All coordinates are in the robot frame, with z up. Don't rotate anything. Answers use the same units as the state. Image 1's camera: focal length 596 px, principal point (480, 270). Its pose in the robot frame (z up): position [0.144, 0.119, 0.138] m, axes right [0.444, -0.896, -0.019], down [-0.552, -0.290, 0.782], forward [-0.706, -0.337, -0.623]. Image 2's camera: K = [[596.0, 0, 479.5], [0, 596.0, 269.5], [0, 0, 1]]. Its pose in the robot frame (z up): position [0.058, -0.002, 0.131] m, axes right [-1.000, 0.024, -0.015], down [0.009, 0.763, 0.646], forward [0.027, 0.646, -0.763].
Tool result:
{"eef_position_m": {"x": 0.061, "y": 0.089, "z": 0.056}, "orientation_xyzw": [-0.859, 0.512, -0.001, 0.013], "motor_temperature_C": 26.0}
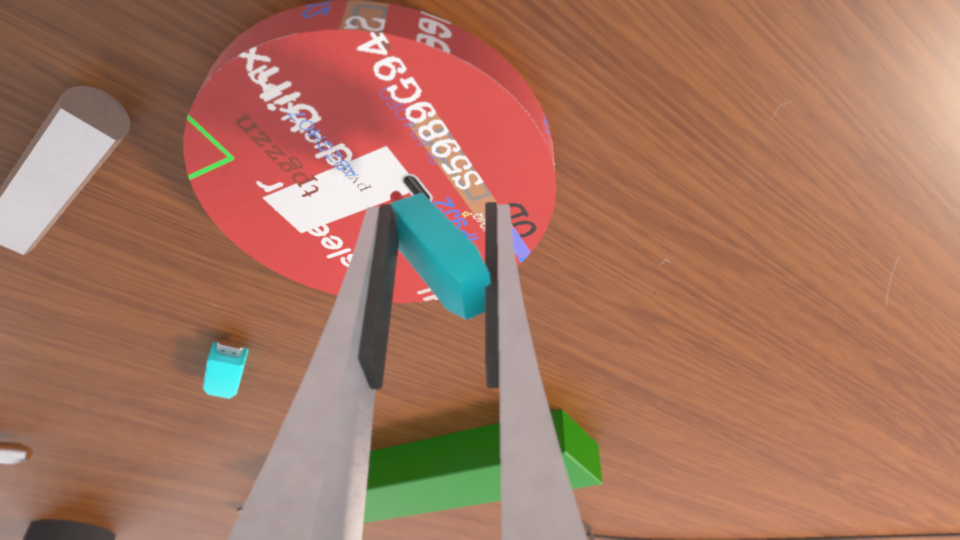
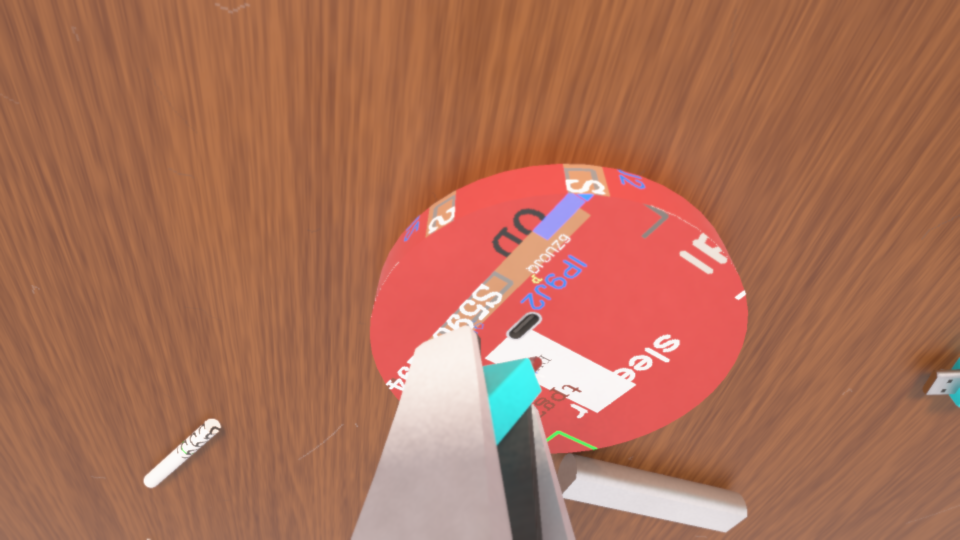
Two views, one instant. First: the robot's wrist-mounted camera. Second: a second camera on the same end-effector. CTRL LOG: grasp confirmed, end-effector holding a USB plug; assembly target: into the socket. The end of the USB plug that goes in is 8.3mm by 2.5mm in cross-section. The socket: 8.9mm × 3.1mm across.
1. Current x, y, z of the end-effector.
{"x": 0.061, "y": 0.089, "z": 0.056}

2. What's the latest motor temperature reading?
26.0 C
